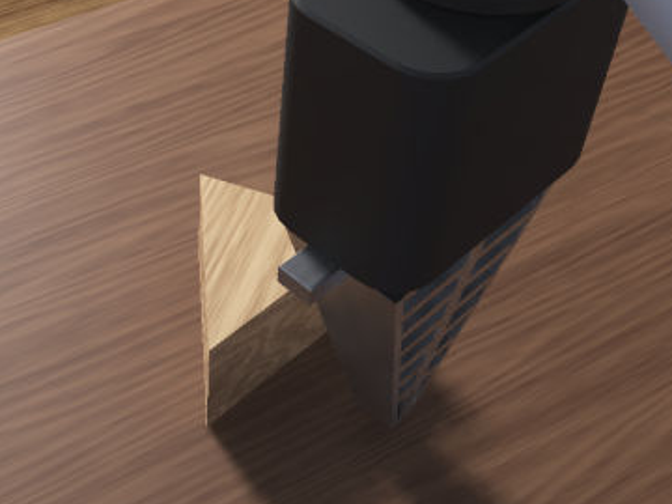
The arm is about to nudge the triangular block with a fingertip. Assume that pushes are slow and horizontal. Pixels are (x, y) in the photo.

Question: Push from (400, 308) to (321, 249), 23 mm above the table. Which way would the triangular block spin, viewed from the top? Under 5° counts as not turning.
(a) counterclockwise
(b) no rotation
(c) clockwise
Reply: a
